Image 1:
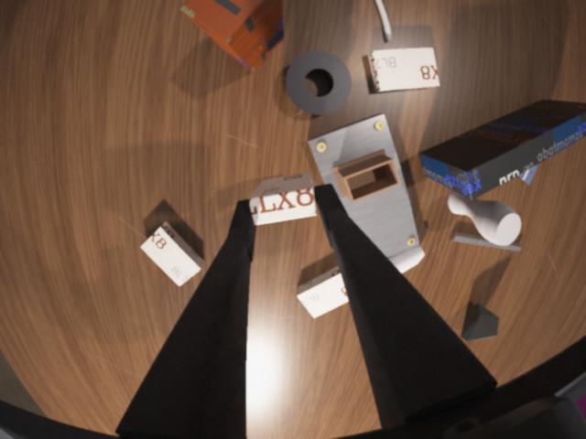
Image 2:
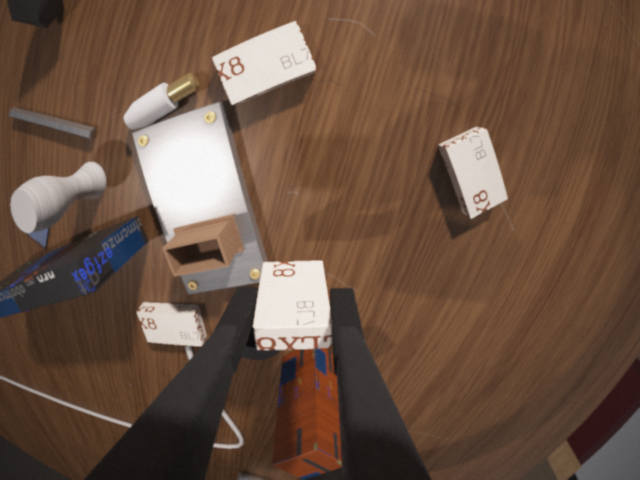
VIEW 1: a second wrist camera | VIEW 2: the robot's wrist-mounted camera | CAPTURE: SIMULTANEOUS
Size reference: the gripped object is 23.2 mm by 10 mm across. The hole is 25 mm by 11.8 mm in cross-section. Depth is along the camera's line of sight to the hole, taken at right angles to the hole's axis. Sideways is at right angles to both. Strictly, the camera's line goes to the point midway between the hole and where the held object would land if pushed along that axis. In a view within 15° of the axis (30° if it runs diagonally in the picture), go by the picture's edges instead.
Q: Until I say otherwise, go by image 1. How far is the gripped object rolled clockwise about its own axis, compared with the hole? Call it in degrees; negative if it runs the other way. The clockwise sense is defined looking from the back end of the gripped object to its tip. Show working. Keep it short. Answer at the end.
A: Across its tip, its midline runs from [266, 189] to [311, 182]
Matched to the hole, that would run from [267, 194] to [310, 177]
So it's rolled about 12° clockwise
So: 12
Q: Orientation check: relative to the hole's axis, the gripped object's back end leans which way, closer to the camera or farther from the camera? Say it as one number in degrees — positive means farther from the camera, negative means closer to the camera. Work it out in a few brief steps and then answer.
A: Tip at [288, 186]
30 mm back along its center line: [284, 201]
If it were straight, that would be at [288, 205]
The difference has a component of 5.8 px closer to the camera
At about 2.54 px/mm, that's 5.8 / 2.54 = 2.3 mm
Its back end leans asin(2.3 / 30) = 4° that way, so its tip points farther from the camera
So: -4
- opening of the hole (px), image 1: [372, 181]
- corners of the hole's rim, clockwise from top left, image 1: [346, 179], [391, 162], [397, 183], [353, 200]
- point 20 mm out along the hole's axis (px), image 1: [385, 191]
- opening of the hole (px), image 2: [194, 257]
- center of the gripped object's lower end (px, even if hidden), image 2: [293, 271]
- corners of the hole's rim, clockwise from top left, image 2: [165, 249], [216, 238], [225, 264], [175, 273]
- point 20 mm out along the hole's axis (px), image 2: [177, 280]
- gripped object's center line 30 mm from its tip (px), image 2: [293, 320]
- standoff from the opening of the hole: 2.6 mm
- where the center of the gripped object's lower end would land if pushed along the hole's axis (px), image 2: [293, 268]
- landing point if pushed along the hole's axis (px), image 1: [288, 184]
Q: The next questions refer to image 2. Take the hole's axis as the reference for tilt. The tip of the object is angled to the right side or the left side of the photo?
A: It is angled to the left side.
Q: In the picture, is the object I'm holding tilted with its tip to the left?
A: Yes
